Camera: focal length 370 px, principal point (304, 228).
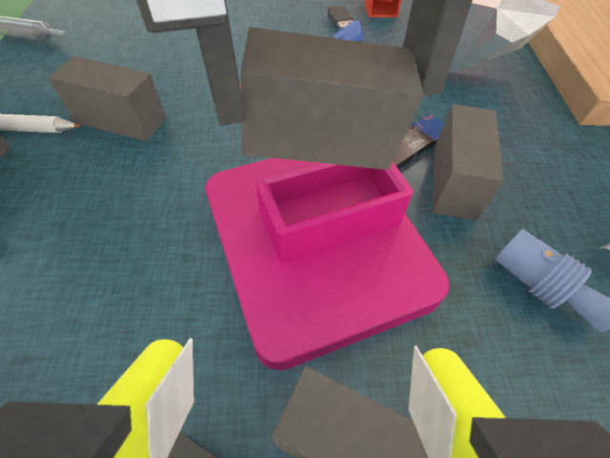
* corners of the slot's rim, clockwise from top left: (267, 181), (374, 151), (400, 188), (285, 223)
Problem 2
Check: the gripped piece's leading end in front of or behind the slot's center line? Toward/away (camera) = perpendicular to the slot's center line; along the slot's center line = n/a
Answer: in front
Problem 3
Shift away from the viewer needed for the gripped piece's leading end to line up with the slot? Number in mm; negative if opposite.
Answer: 4
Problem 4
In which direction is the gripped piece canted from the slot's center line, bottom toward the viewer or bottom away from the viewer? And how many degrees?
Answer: away, 1 degree
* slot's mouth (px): (333, 184)
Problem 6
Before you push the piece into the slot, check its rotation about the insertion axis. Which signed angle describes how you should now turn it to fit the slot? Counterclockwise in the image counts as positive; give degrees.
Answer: +22°
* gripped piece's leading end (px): (316, 139)
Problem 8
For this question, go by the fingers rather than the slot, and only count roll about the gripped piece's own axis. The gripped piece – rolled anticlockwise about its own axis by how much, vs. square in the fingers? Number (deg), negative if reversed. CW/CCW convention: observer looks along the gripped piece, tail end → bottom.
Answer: -13
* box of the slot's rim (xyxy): [267, 151, 400, 223]
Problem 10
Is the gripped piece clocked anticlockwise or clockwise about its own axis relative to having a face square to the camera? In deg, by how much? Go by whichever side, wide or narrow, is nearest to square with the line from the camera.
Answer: anticlockwise, 9 degrees
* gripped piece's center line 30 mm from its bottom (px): (330, 73)
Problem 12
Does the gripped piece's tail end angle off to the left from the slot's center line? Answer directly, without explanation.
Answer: no
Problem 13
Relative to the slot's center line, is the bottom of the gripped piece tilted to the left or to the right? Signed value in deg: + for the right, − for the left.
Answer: -7
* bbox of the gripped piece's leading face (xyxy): [242, 110, 388, 170]
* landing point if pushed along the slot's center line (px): (313, 190)
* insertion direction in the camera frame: [-0.02, 0.57, 0.82]
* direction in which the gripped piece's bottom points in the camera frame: [-0.13, 0.54, 0.83]
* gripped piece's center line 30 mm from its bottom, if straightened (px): (320, 71)
